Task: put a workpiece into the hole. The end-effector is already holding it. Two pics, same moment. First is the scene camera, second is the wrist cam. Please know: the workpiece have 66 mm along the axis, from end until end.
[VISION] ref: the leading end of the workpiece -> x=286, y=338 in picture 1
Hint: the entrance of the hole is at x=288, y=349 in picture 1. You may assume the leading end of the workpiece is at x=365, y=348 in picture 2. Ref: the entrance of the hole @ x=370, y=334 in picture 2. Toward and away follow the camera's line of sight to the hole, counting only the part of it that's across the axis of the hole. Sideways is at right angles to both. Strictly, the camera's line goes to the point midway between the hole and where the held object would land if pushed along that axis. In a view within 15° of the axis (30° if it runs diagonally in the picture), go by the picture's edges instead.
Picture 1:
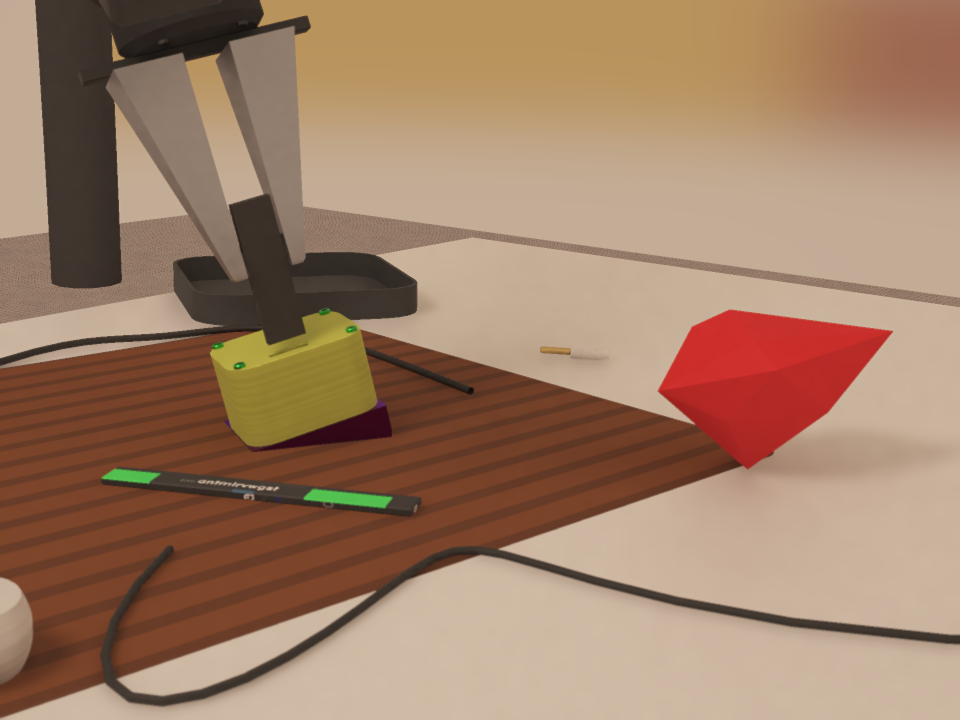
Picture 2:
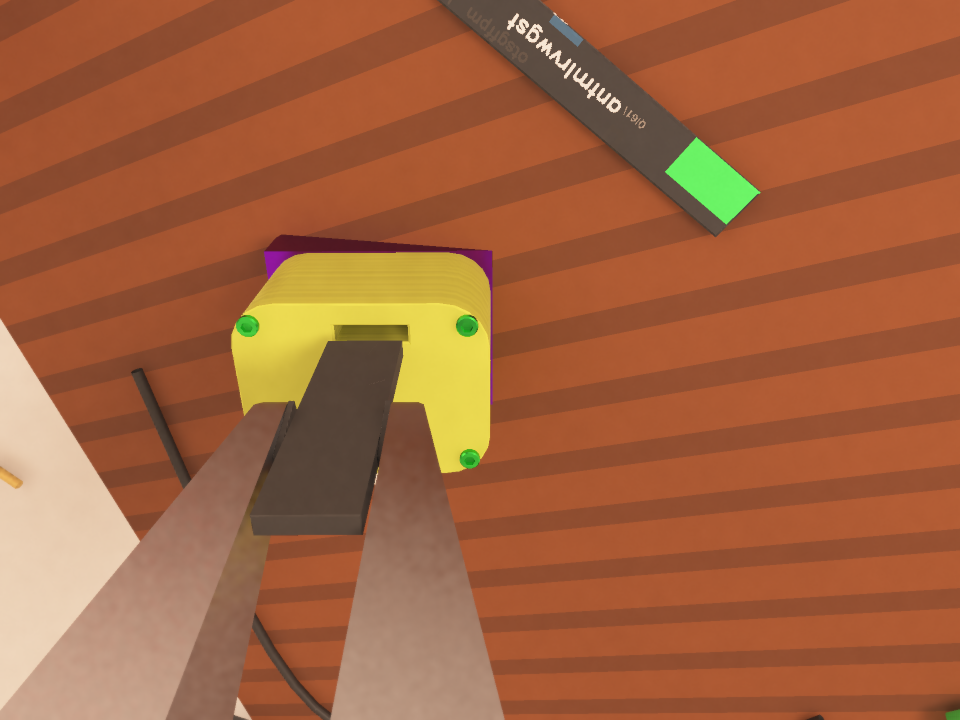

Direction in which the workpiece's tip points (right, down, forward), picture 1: [0.20, 0.92, 0.34]
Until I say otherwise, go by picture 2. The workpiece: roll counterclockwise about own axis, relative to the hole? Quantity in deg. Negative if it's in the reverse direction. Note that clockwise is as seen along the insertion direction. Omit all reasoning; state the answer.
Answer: 0
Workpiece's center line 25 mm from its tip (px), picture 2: x=348, y=399
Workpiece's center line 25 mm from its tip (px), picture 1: x=272, y=286
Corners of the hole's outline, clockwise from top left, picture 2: x=333, y=326, x=407, y=325, x=408, y=342, x=335, y=342
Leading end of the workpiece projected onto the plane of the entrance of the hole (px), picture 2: x=368, y=339
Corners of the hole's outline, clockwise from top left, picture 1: x=268, y=354, x=305, y=342, x=308, y=344, x=270, y=356
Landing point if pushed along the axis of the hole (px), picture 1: x=288, y=348
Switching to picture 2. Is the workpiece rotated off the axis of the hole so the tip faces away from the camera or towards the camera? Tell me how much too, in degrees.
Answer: 1° away
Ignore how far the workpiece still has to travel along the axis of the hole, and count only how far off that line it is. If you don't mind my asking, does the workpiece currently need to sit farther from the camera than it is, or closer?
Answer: closer
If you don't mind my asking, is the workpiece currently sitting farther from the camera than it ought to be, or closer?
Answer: farther
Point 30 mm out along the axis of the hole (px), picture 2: x=349, y=395
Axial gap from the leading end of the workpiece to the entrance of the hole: 4.8 mm
